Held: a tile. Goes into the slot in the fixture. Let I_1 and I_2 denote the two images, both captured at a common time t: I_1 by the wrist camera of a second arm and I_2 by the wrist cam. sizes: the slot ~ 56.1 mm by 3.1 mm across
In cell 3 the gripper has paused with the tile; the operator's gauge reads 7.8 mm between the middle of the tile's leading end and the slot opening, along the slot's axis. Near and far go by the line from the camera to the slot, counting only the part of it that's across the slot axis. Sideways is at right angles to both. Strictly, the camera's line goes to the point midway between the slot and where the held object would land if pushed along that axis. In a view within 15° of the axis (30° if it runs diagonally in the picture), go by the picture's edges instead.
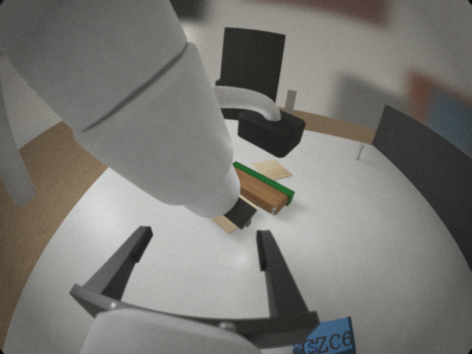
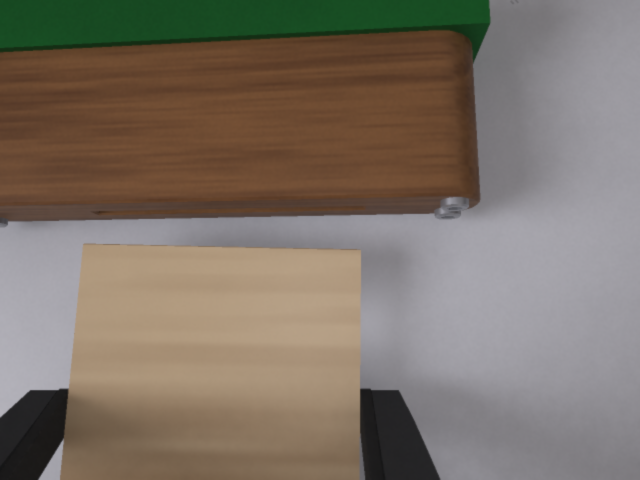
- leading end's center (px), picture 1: (243, 197)
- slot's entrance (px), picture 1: (246, 195)
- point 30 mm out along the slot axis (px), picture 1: (232, 206)
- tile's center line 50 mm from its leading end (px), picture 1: (217, 216)
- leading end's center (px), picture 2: (222, 247)
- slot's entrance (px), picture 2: (226, 210)
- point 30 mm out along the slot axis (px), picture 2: (221, 360)
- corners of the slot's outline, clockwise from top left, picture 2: (92, 211), (363, 206), (363, 209), (99, 214)
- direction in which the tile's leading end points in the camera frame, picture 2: [0.02, -0.99, 0.16]
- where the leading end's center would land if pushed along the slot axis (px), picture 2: (224, 209)
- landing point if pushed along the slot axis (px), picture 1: (246, 194)
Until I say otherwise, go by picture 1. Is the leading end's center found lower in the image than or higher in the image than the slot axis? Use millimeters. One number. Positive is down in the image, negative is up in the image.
-1
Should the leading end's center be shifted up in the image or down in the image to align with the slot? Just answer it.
down
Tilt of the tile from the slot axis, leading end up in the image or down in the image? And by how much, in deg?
down, 1 degree
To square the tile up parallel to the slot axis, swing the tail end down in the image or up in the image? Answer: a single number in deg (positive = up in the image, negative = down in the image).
-1
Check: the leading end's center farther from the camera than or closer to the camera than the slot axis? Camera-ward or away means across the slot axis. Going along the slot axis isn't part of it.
closer
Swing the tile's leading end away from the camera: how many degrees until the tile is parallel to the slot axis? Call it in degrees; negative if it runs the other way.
+1
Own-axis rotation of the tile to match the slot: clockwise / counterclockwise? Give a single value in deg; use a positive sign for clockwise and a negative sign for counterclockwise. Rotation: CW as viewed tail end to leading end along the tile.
-5
